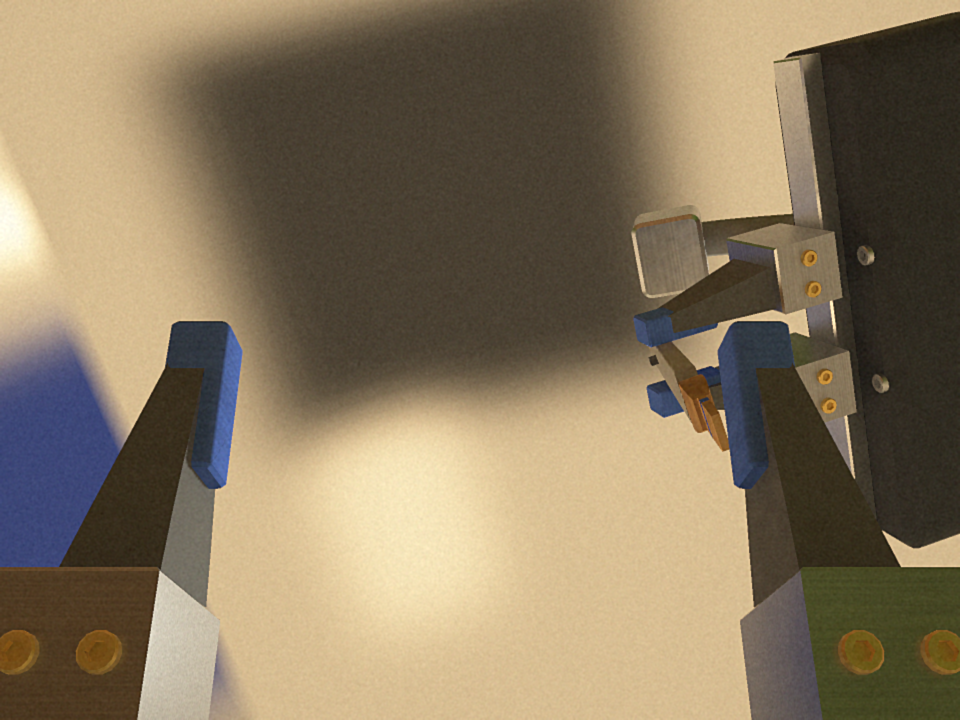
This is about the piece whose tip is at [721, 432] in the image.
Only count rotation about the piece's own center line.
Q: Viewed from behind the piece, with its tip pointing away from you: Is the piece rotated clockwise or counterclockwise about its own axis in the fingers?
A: clockwise
